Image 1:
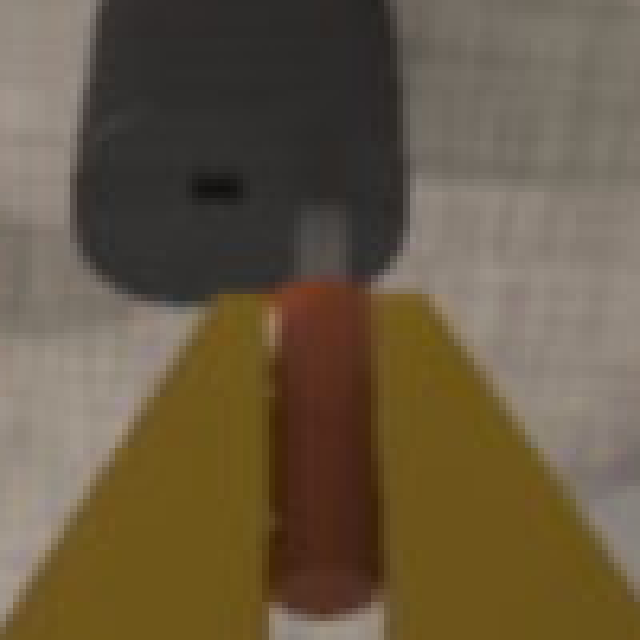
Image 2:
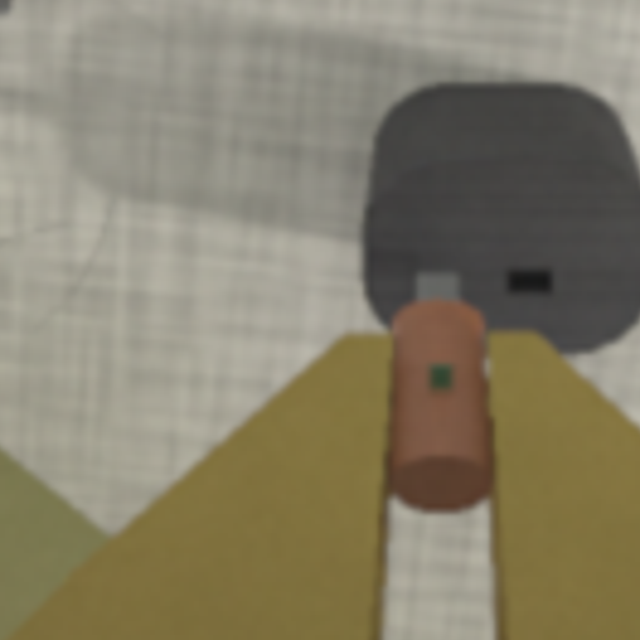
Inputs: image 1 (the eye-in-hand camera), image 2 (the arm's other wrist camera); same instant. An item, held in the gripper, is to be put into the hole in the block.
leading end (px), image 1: (322, 215)
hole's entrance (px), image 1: (217, 188)
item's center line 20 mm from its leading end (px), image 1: (323, 386)
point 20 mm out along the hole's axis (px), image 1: (209, 347)
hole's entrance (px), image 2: (529, 281)
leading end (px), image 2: (437, 282)
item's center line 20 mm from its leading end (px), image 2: (439, 370)
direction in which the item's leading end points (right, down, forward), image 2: [-0.02, -0.30, 0.95]
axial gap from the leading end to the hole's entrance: 2.7 mm
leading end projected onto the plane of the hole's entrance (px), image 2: (437, 271)
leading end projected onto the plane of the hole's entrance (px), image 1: (322, 196)
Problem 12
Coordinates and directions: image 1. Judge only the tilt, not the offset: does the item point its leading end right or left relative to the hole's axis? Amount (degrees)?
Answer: 1° right
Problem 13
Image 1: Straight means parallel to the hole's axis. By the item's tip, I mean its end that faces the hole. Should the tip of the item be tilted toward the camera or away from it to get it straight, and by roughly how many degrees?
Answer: Away from the camera, 2°
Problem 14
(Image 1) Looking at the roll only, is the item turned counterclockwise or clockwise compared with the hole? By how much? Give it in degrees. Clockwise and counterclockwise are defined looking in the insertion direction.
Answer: Can't tell exactly from this view: somewhere between 13° clockwise and 18° counterclockwise. A closer look or another angle would help.
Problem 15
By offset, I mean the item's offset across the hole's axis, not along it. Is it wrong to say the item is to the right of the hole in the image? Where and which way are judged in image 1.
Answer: No
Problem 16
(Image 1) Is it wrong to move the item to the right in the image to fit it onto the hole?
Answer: Yes
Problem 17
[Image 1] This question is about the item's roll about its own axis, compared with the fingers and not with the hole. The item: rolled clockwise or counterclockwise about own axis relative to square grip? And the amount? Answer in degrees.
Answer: Hard to tell from this view: probably between 6° clockwise and 25° counterclockwise. I'd look again from closer, or from another side.
